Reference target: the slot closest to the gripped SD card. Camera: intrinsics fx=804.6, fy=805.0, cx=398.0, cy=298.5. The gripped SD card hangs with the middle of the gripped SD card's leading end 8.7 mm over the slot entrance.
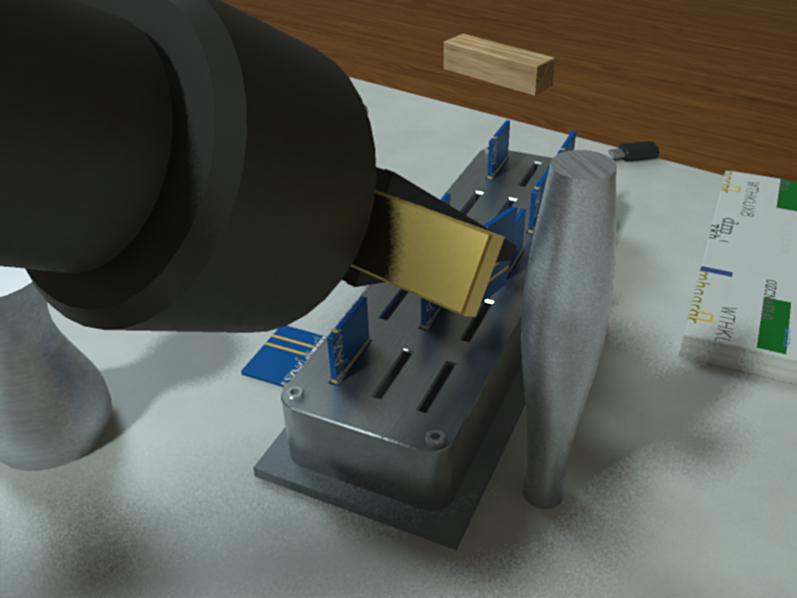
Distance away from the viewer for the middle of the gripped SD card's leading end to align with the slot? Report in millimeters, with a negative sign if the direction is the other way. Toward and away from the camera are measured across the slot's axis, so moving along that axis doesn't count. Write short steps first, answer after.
Leading end at (485, 298), slot at (477, 320)
Gap along the axis ≈ 8.7 mm
Pushed straight in, it lands at (484, 317)
Its miss has a component of 2.9 px away from the viewer
Scale that way ≈ 1.72 px/mm
Offset = 2.9 / 1.72 = 1.7 mm
=> -1.7

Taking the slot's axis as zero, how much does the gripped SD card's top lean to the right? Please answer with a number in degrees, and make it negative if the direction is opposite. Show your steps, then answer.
Leading end at (485, 298)
30 mm back along its center line: (495, 224)
If it were straight, that would be at (488, 225)
The difference has a component of 6.9 px to the right
At about 3.02 px/mm, that's 6.9 / 3.02 = 2.3 mm
Its top leans asin(2.3 / 30) = 4° that way, so its leading end points to the left
=> 4

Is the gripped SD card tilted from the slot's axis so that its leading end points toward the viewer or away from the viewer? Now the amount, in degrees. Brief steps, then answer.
Leading end at (485, 298)
30 mm back along its center line: (495, 224)
If it were straight, that would be at (488, 225)
The difference has a component of 2.3 px away from the viewer
At about 1.58 px/mm, that's 2.3 / 1.58 = 1.5 mm
Its top leans asin(1.5 / 30) = 3° that way, so its leading end points toward the viewer
=> 3° toward

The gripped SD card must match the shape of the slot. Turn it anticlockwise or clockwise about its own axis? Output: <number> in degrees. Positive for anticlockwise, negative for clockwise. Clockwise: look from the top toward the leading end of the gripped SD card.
13

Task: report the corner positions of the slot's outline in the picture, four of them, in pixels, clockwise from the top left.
(485, 300), (492, 301), (468, 341), (461, 339)

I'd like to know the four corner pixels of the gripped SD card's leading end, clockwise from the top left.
(463, 311), (500, 283), (505, 285), (468, 313)

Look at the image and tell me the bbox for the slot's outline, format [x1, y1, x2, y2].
[461, 300, 492, 341]

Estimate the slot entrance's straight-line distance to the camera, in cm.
29.1 cm

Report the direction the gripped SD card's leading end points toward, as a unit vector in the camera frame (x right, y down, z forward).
[-0.05, 0.82, 0.57]

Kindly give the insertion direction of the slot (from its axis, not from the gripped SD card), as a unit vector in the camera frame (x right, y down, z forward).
[0.03, 0.80, 0.60]

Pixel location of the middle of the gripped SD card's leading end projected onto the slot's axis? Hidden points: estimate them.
(478, 300)

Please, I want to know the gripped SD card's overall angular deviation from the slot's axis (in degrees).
5
